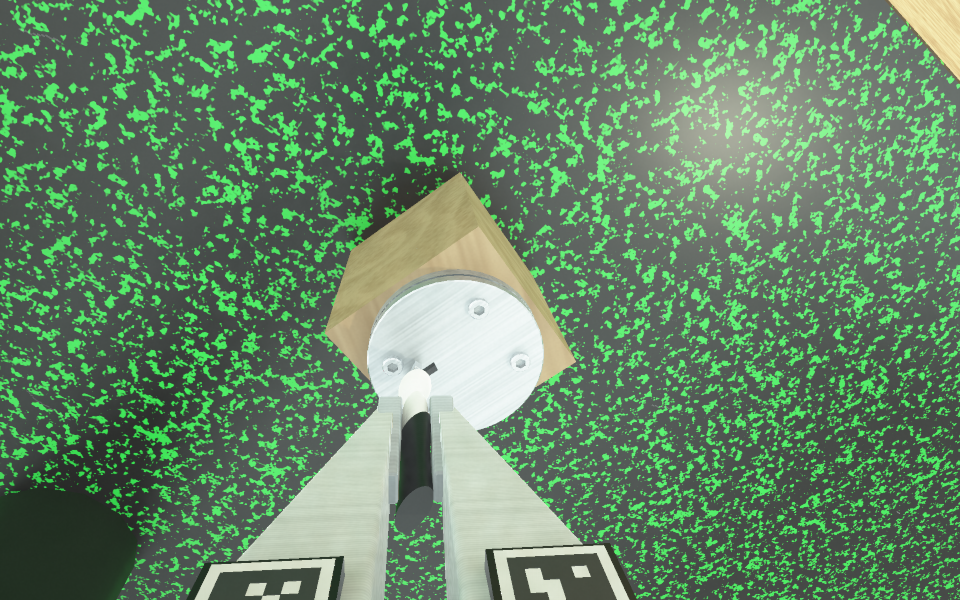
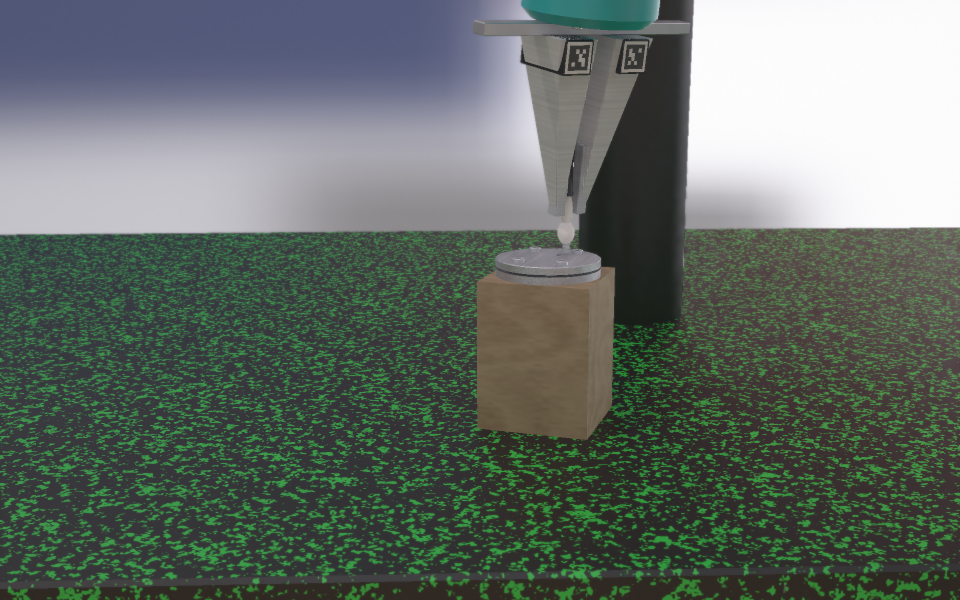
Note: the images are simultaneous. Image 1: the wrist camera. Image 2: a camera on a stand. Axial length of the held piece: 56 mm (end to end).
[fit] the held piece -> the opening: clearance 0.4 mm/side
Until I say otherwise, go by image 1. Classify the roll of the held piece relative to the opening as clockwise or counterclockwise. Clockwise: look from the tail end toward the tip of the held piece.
counterclockwise
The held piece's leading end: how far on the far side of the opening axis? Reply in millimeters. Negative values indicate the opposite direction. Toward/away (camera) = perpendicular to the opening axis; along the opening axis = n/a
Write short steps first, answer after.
Image 1: tip at (415, 369), opening at (427, 371)
Image 2: tip at (565, 252), opening at (558, 254)
Let g be the gap along the axis, d the offset away from image 1's camera, and s the offset to the right in image 1
s ≈ -3.9 mm
In image 1 it looks -0.8 mm out along the axis: 0.53 g + 0.85 d + 0.02 s = -0.8
In image 2 it looks 1.2 mm out along the axis: 0.98 g + 0.14 d - 0.12 s = 1.2
Solving: g = 1.0 mm, d = -1.4 mm
Answer: -1.4
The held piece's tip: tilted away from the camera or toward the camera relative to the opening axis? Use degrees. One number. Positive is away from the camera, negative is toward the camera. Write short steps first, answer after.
If it were straight, the held piece would be seen about 32° from end-on
It's seen about 32° from end-on
Its tail end leans 32 - 32 = 0°
Answer: 0
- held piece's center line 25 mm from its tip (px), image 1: (414, 419)
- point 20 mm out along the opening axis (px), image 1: (429, 410)
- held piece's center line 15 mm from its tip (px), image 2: (566, 224)
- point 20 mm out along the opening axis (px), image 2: (558, 216)
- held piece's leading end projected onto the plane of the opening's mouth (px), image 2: (565, 254)
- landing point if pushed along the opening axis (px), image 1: (415, 367)
